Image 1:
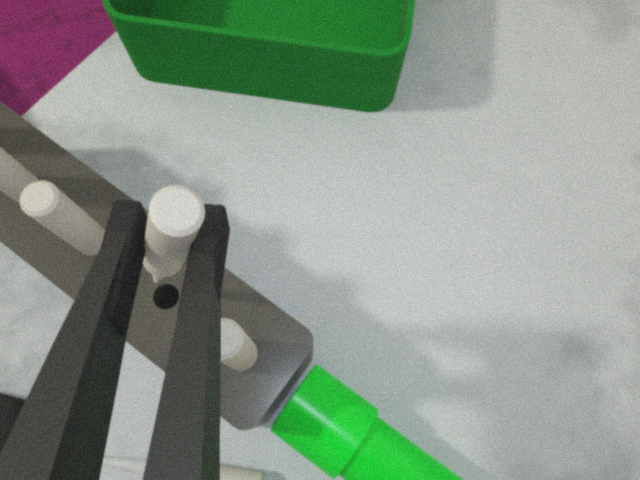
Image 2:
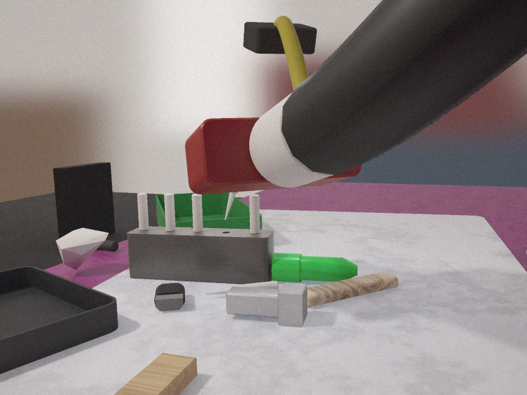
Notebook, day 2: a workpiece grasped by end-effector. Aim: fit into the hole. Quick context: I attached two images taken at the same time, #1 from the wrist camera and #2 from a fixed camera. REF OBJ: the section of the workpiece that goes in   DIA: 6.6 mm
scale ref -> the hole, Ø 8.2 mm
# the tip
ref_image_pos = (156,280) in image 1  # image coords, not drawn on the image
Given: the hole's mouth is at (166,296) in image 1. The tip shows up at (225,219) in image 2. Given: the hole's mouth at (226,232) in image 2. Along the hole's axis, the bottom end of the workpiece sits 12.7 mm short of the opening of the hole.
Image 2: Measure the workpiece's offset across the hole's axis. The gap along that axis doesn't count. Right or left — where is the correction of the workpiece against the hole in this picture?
Right
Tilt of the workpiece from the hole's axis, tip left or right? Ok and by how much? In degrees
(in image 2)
17.4° left
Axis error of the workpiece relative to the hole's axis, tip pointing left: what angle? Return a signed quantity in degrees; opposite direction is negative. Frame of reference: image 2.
17.4
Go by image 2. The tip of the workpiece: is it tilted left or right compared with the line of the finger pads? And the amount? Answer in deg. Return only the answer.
18.0° left
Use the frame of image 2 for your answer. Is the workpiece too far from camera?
Yes
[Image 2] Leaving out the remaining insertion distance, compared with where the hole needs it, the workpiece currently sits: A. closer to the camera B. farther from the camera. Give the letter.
B
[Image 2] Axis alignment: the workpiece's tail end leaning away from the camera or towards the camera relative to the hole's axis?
Away
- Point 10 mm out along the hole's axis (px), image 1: (157,289)
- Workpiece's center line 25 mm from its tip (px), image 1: (161,261)
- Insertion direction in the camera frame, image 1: [-0.02, 0.29, 0.96]
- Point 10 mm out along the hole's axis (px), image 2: (225,222)
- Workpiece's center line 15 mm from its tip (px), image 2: (229,205)
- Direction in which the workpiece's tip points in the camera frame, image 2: [-0.27, 0.96, 0.04]
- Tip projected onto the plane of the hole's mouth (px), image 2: (225,232)
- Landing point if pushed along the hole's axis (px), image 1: (166,289)
